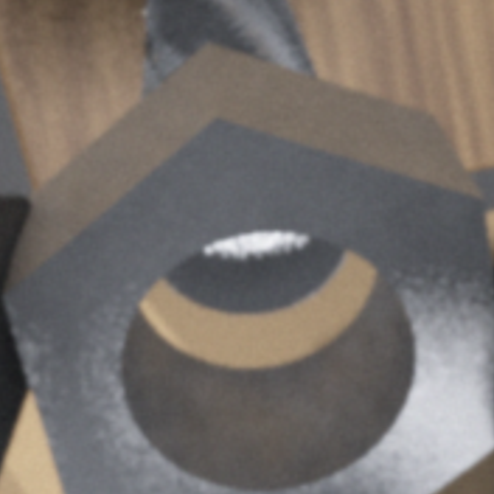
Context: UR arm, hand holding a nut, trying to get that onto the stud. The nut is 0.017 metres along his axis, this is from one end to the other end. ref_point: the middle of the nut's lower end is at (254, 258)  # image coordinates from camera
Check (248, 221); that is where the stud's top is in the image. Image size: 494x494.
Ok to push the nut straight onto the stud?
Yes. It's lined up and straight, so push it straight on.

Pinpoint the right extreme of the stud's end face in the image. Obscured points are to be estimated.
(352, 205)

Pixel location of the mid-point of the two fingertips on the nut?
(263, 295)

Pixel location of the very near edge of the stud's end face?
(234, 123)

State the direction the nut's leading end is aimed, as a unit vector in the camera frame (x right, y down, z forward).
[-0.10, -0.38, 0.92]

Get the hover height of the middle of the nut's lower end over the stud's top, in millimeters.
7.3 mm

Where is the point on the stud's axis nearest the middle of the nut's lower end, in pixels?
(254, 258)

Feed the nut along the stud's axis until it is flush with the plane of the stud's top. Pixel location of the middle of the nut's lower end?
(248, 222)

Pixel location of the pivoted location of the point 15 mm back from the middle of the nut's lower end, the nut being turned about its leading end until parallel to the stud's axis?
(268, 351)
